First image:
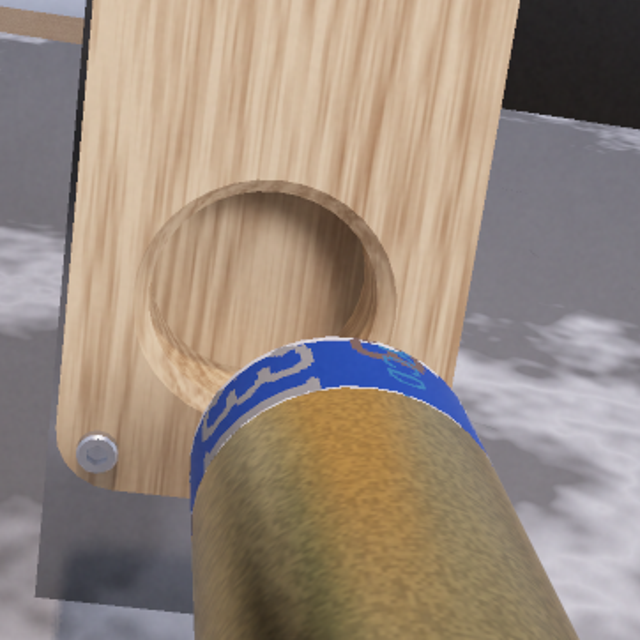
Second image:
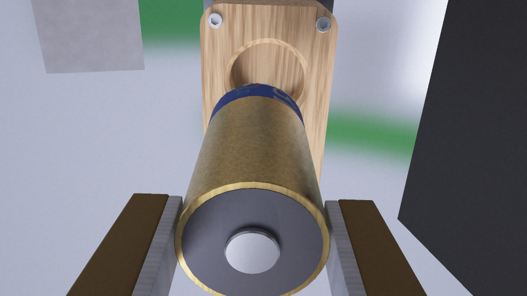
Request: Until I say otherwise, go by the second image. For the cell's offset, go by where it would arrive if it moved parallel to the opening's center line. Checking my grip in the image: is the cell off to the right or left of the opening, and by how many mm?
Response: Left, 3.3 mm
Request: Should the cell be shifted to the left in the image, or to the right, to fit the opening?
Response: It should be shifted to the right.
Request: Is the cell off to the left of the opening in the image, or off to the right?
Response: It's off to the left.
